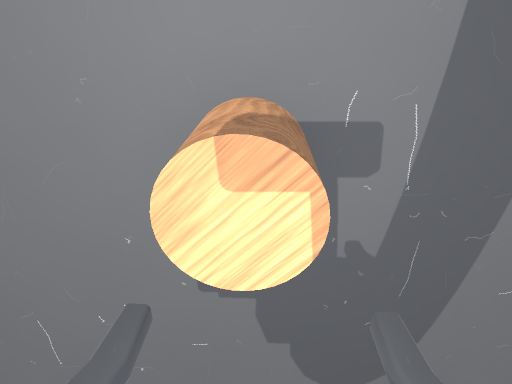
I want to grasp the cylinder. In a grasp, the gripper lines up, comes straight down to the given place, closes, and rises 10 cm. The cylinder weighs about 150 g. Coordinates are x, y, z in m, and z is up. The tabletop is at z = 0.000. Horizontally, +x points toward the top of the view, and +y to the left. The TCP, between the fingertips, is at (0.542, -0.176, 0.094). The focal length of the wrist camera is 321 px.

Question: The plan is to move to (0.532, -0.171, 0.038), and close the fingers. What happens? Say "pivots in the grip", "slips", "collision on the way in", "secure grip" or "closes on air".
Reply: slips

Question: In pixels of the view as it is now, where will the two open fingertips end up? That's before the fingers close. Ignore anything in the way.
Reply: (179, 244) and (326, 249)

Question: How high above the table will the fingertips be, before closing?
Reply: 0.038 m

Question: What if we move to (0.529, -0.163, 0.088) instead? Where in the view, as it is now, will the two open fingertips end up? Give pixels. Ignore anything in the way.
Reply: (127, 325) and (325, 332)

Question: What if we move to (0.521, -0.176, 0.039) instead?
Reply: (190, 262) and (334, 266)

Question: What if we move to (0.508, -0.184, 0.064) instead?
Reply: (196, 320) and (357, 325)

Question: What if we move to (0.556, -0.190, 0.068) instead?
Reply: (202, 237) and (393, 243)

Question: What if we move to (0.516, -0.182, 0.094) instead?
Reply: (175, 363) and (375, 370)

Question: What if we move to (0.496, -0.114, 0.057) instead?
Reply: (67, 322) and (213, 327)

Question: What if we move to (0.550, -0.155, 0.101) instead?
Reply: (73, 310) and (312, 318)
